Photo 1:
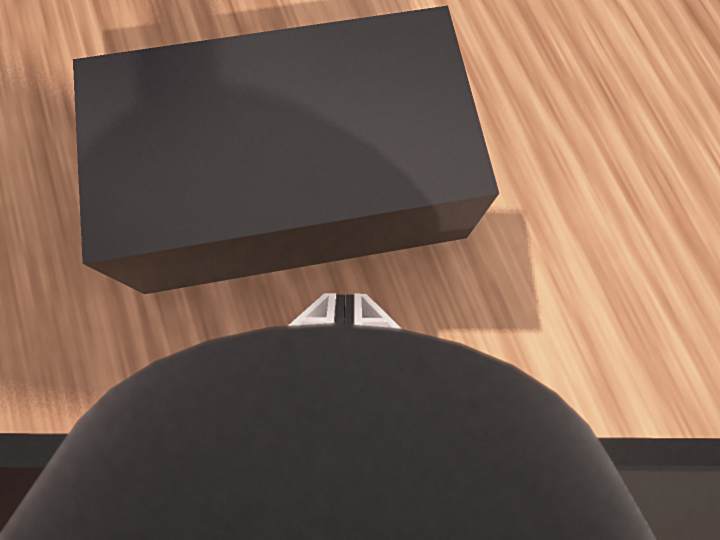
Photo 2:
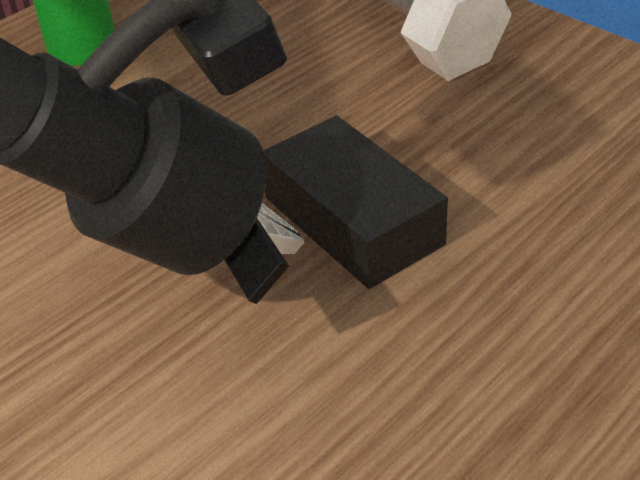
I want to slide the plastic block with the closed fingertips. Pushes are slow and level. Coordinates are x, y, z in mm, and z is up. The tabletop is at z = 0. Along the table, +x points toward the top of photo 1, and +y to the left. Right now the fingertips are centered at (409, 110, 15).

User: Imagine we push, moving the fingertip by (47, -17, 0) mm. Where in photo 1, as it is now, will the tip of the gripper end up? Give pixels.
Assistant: (408, 140)

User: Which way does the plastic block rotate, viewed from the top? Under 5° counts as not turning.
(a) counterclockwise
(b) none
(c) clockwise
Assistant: a
